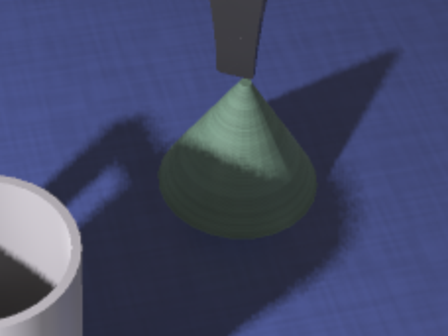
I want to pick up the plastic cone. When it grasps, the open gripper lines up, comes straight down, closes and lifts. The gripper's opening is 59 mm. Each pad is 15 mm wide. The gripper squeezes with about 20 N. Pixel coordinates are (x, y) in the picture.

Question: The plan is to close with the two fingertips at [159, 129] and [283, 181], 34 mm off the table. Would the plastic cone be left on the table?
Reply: Yes.
